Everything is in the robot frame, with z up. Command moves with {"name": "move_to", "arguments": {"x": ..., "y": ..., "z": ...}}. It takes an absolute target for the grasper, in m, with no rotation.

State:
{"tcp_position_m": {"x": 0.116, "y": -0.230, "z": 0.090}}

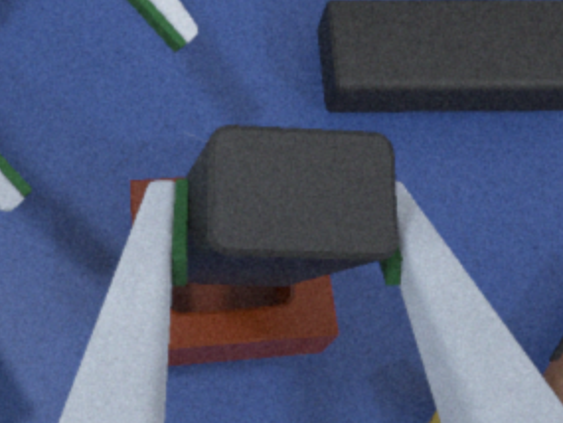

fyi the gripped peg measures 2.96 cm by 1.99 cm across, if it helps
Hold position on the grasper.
{"name": "move_to", "arguments": {"x": 0.116, "y": -0.230, "z": 0.090}}
